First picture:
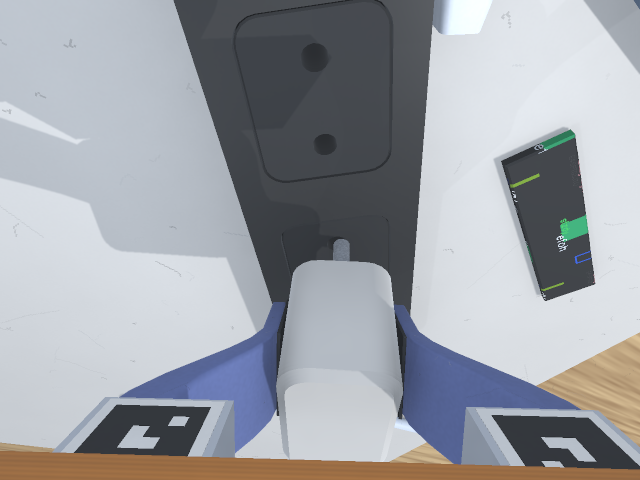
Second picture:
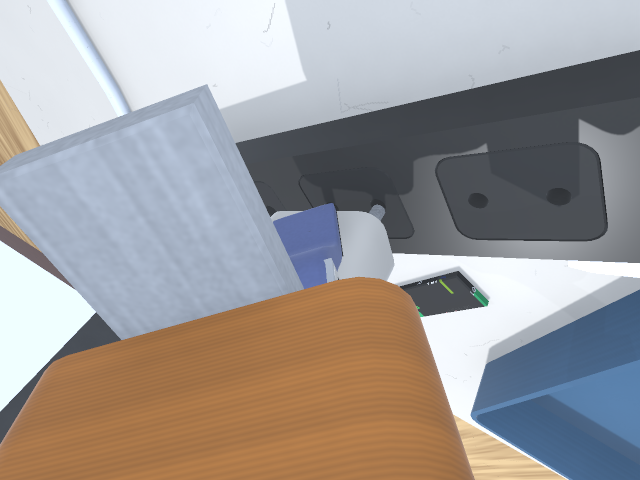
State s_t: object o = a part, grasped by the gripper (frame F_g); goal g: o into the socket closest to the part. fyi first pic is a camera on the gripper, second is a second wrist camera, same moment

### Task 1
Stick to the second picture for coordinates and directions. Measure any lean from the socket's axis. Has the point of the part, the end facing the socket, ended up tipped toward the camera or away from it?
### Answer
Away from it

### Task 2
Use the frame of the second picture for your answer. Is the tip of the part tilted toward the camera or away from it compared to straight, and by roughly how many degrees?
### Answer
Away from the camera, 9°

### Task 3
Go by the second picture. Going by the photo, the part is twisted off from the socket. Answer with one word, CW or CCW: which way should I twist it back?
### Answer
CCW
